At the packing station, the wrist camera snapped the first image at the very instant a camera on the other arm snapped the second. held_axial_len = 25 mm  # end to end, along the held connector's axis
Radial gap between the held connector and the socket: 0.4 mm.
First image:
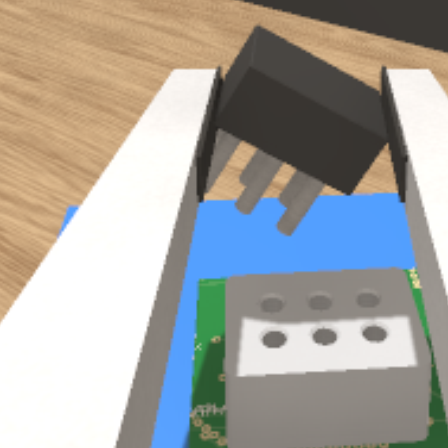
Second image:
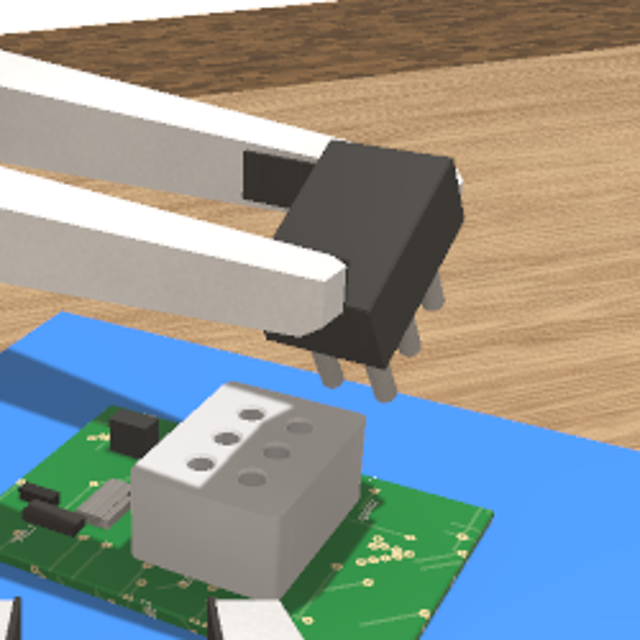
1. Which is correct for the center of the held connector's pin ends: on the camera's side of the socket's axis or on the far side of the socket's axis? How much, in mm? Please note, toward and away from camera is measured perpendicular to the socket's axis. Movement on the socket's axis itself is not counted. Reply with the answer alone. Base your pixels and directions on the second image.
6.0 mm to the far side
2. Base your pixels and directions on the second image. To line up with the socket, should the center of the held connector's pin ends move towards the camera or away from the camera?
Towards
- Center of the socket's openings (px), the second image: (251,443)
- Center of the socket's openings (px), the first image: (322,316)
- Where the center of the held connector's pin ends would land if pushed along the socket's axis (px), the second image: (375,429)
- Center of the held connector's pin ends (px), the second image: (383,340)
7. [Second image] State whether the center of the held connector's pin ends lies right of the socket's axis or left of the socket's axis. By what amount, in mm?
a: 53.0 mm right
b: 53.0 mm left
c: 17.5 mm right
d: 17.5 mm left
c
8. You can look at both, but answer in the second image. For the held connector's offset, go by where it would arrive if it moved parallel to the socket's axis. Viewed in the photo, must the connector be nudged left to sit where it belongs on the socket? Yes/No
Yes
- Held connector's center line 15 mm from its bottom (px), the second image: (363,273)
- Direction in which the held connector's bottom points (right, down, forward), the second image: [0.34, 0.52, 0.78]
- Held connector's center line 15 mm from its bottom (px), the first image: (288,127)
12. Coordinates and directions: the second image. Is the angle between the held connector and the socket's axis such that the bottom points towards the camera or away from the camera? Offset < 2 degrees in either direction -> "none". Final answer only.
Away
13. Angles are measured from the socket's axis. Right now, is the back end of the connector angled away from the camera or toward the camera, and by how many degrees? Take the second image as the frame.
Toward the camera, 27 degrees
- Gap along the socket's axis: 14.4 mm
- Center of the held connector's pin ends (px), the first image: (244,194)
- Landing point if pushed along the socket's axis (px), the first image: (246,266)
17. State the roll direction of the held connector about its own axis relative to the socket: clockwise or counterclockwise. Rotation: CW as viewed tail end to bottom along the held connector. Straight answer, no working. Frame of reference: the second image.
Clockwise
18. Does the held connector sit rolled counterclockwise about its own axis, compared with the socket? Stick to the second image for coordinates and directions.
No
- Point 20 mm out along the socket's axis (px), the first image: (323,208)
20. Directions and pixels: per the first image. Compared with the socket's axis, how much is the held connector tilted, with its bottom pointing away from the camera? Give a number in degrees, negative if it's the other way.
3
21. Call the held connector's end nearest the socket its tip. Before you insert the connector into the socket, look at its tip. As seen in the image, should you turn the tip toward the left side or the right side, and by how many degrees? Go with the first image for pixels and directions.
The right side, 30 degrees
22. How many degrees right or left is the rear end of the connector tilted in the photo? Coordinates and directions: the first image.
30° right.
